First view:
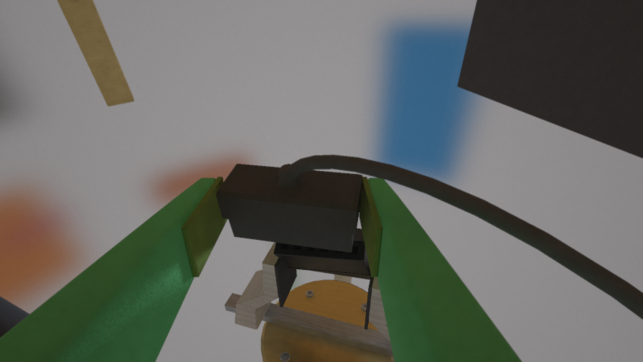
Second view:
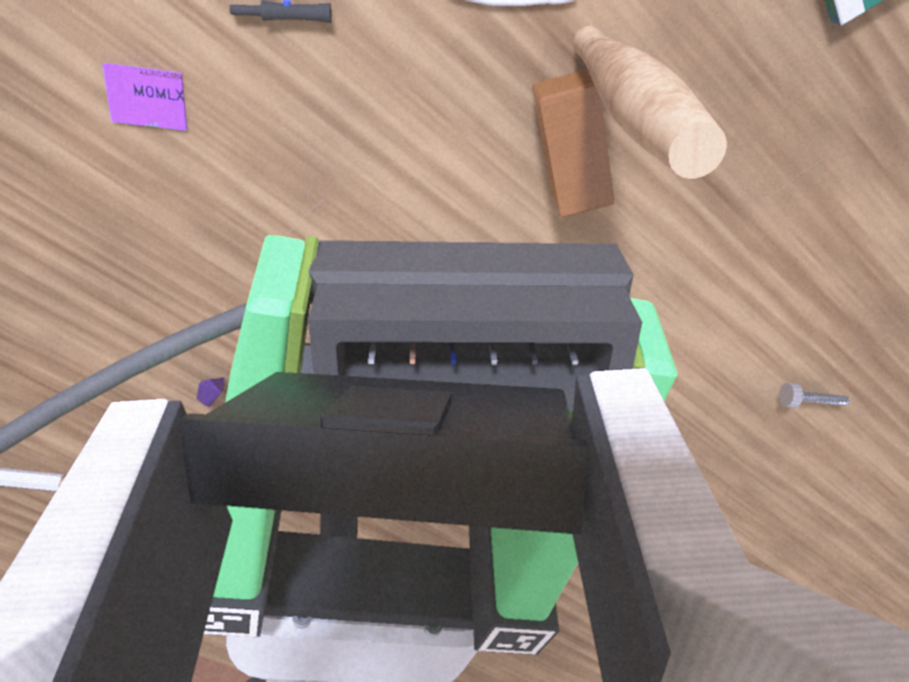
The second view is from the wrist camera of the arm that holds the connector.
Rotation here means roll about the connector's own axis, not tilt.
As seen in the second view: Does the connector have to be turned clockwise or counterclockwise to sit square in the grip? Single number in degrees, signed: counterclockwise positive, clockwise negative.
6

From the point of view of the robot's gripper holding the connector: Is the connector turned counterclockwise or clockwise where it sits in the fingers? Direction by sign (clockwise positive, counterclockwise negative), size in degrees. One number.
6

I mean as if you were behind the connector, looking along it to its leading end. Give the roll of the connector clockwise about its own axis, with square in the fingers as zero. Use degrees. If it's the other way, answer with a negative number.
6

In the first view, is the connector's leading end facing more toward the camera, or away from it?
toward

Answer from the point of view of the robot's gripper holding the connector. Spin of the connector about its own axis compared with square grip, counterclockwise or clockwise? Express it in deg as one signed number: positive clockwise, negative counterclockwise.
6
